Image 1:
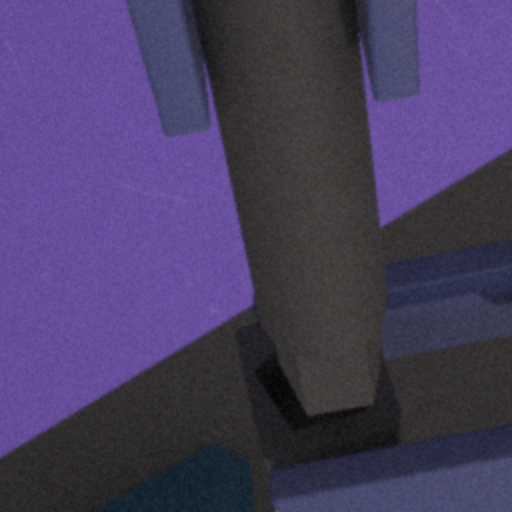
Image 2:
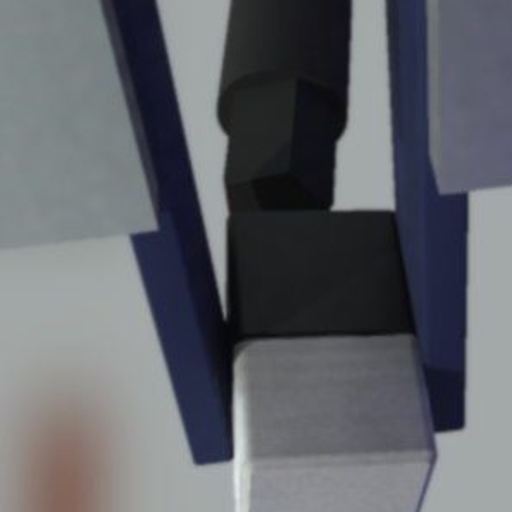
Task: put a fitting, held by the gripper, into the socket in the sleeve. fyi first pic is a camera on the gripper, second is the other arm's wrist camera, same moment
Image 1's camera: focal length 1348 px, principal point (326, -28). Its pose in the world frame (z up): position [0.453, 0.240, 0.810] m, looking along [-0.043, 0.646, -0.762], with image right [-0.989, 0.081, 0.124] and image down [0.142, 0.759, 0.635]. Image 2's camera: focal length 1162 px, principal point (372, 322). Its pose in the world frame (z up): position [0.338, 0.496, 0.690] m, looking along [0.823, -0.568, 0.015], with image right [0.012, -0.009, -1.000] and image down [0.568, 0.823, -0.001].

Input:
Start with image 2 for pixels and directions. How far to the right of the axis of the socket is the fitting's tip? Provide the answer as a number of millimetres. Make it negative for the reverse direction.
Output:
-3.6
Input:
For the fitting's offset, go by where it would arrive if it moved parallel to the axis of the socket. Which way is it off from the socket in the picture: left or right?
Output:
Left
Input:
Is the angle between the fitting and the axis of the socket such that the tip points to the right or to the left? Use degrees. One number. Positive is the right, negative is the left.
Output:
-8
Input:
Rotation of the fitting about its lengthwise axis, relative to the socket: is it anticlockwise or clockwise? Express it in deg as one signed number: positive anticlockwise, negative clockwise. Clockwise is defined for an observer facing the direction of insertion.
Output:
-6
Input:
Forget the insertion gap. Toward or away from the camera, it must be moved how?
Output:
Away from the camera
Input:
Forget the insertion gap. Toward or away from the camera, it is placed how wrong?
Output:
Too much toward the camera
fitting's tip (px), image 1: (334, 372)
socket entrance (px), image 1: (316, 374)
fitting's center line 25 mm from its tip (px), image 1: (315, 257)
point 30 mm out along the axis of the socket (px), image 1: (299, 266)
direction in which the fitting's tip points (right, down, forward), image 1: [0.10, 0.76, 0.64]
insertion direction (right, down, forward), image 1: [0.06, 0.67, 0.74]
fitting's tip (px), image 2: (274, 208)
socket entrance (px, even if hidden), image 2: (308, 262)
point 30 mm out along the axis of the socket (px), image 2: (290, 94)
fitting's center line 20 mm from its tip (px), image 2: (283, 98)
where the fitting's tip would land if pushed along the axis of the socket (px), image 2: (278, 252)
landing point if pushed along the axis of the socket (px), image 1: (337, 395)
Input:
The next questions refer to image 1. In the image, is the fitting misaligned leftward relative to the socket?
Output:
No
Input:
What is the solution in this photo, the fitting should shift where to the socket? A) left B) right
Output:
A
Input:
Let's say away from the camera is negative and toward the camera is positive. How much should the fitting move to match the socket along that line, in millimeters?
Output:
-3.6 mm
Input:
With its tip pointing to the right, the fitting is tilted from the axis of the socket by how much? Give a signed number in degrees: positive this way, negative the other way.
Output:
1
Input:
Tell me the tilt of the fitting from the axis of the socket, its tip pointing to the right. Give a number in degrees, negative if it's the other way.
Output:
1
